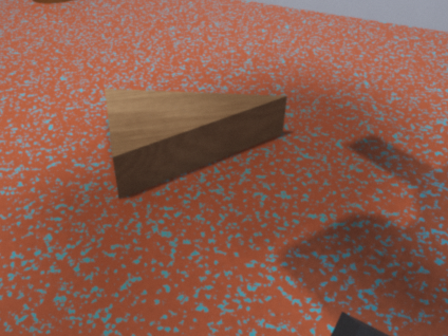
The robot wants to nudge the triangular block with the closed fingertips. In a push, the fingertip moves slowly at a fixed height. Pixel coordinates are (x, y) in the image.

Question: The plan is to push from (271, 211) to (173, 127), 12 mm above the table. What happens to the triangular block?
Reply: It slides along with almost no turn.
